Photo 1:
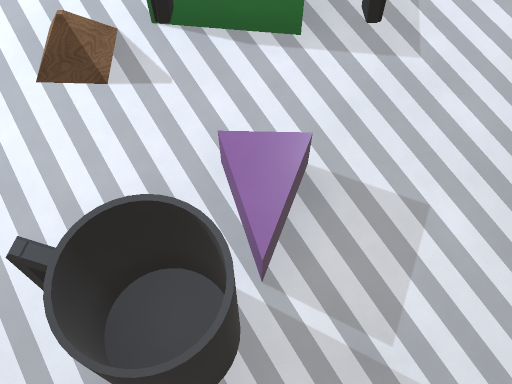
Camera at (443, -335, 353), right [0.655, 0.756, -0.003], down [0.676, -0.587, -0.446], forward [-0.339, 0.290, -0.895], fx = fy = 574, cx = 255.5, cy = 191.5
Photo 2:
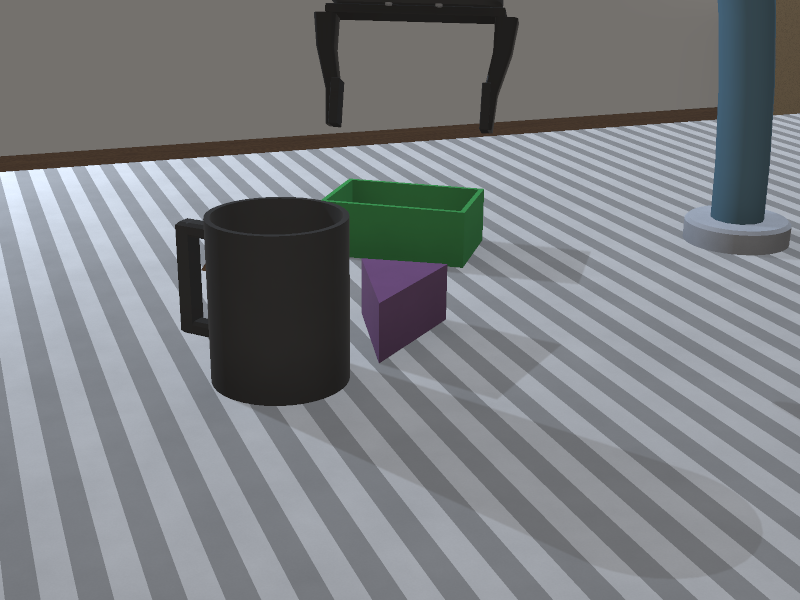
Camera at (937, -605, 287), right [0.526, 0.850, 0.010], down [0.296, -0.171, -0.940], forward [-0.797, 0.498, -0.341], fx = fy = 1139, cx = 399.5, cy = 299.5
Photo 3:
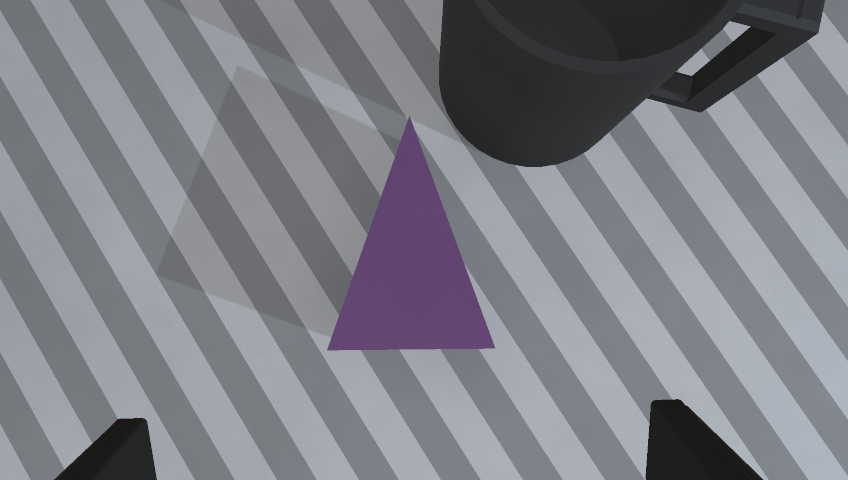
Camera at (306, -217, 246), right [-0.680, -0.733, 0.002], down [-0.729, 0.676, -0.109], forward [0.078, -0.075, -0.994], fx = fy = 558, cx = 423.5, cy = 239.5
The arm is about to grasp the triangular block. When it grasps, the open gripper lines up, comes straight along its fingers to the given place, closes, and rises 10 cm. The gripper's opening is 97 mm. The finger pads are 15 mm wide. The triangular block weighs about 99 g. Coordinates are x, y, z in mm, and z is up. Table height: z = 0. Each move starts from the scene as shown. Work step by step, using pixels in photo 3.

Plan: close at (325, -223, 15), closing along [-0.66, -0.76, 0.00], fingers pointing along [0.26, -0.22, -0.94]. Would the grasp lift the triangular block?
Open fingertips: (286, 259) and (519, 251)
Their height above the table: 15 mm
Way in: clear.
The fingers overlap it by 30 mm from their tips.
Width at the pads: 47 mm
Once gripped, the pads press on it about 20° from head-on.
Weight: about 99 g
Center of mass: (411, 271)
The pads can hold that.
Answer: Yes.

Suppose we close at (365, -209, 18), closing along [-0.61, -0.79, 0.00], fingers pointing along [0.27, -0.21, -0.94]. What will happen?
Open fingertips: (193, 217) and (427, 196)
Their height above the table: 18 mm
Way in: a finger hits the triangular block at (446, 229).
Answer: A finger hits the triangular block on the way in.

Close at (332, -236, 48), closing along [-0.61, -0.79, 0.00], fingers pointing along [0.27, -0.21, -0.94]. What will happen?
Open fingertips: (278, 223) and (547, 199)
Their height above the table: 48 mm
Way in: clear.
Between the pads: nothing. They close 4 mm short of it.
Answer: The fingers miss it, and close on air.

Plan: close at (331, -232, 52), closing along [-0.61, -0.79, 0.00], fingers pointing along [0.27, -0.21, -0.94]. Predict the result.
Open fingertips: (267, 229) and (542, 205)
Their height above the table: 52 mm
Way in: clear.
Between the pads: nothing. They close 9 mm short of it.
Answer: The fingers miss it, and close on air.
